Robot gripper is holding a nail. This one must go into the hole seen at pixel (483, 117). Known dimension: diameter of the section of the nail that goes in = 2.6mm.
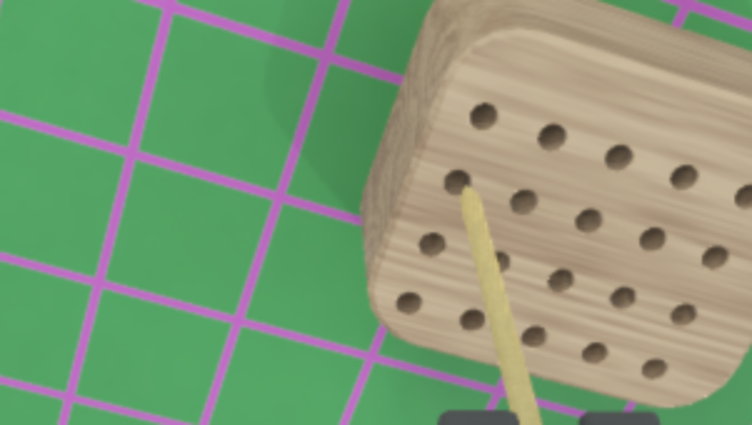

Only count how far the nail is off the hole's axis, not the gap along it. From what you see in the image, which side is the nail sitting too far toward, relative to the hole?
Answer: The left
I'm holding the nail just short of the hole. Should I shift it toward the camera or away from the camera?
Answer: I should shift it toward the camera.
